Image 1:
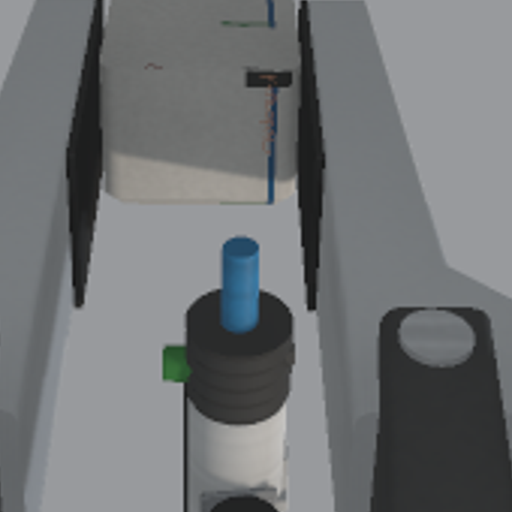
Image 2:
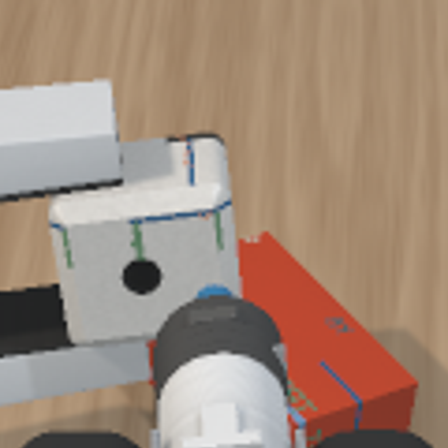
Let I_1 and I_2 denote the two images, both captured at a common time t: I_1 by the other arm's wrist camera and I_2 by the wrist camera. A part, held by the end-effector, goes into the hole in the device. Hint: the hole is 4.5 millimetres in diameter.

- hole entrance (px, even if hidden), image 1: x=201, y=163
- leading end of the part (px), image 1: x=240, y=247
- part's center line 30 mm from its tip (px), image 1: x=236, y=443
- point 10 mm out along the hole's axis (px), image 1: x=200, y=242
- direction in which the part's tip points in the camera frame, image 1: [0.02, -0.89, -0.45]
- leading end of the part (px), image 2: x=214, y=302
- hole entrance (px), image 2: x=141, y=276
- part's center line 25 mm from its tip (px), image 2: x=223, y=429
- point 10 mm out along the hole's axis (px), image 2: x=142, y=319
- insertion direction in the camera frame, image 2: [-0.01, -0.60, 0.80]
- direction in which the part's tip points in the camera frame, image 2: [-0.01, -0.60, 0.80]
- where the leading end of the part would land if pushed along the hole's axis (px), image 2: x=209, y=231
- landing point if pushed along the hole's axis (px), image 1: x=243, y=123

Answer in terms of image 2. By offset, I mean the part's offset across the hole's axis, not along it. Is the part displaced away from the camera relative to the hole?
No

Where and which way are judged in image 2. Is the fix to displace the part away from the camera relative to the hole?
Yes
